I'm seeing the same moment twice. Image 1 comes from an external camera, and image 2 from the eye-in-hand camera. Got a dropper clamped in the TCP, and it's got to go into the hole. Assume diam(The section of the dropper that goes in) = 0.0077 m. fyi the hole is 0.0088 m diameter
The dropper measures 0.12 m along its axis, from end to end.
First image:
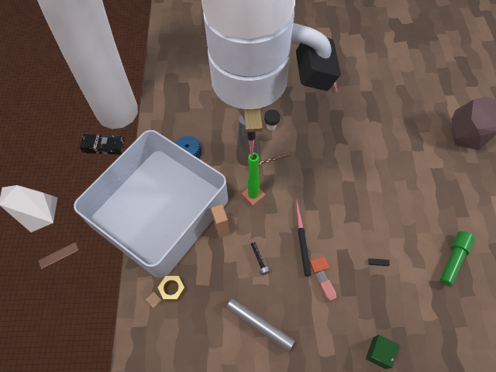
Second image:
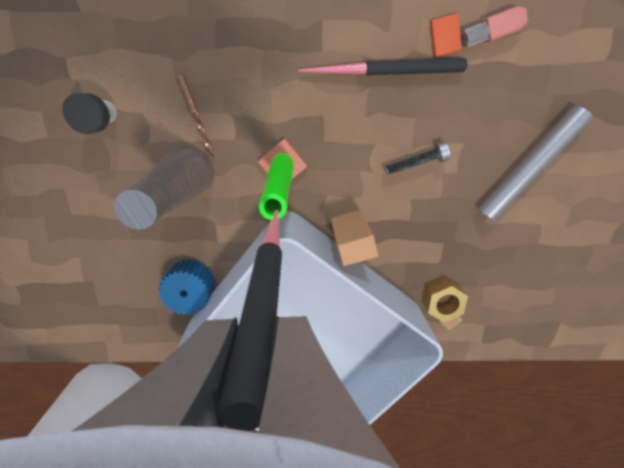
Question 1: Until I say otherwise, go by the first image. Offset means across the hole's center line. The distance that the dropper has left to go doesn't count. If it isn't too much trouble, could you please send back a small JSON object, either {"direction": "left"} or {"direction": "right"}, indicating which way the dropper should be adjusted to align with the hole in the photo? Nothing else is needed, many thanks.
{"direction": "right"}
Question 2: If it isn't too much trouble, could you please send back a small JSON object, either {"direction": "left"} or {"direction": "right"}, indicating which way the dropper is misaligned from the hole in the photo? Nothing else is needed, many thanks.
{"direction": "left"}
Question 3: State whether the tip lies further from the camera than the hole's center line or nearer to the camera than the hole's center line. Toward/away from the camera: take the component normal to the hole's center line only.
Nearer
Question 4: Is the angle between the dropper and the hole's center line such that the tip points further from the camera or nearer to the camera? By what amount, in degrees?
0°
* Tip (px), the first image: (251, 158)
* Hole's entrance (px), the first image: (253, 156)
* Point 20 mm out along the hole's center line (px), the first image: (253, 148)
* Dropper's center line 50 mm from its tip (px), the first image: (251, 137)
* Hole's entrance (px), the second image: (272, 207)
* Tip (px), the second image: (276, 211)
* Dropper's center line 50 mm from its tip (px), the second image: (269, 255)
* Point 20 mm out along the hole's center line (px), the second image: (269, 220)
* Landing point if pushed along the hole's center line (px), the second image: (276, 211)
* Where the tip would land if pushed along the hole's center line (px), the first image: (251, 158)
